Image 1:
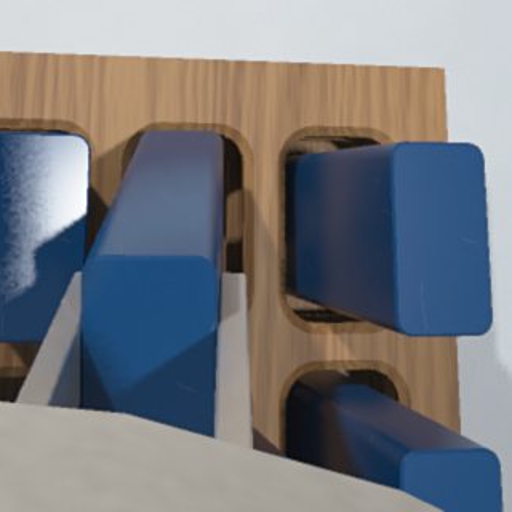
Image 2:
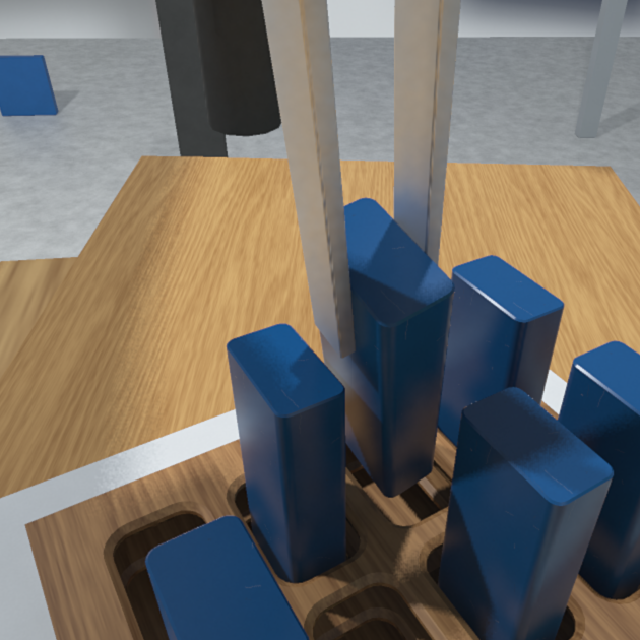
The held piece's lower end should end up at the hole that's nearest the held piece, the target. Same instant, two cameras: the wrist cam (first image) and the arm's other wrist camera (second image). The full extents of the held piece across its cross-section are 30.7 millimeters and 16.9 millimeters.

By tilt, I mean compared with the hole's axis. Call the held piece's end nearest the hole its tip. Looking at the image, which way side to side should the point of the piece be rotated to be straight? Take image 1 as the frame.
Left
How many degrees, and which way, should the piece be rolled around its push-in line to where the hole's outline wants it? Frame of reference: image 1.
2° clockwise.
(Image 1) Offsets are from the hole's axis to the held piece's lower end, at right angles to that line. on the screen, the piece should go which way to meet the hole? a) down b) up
a
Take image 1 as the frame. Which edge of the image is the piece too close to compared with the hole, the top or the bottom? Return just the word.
top
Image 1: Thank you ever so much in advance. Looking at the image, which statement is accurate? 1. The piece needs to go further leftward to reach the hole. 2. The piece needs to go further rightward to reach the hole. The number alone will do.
2
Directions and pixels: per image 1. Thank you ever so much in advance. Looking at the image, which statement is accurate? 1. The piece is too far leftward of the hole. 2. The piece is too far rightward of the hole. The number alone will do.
1
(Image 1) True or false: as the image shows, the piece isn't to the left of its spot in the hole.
False
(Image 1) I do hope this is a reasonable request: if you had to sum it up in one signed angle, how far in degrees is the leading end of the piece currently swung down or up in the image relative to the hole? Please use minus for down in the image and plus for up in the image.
+14°
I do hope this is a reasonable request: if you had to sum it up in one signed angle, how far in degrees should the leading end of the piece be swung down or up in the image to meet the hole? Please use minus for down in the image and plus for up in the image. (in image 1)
-14°
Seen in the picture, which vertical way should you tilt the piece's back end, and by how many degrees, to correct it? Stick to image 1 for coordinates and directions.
Up, 14°
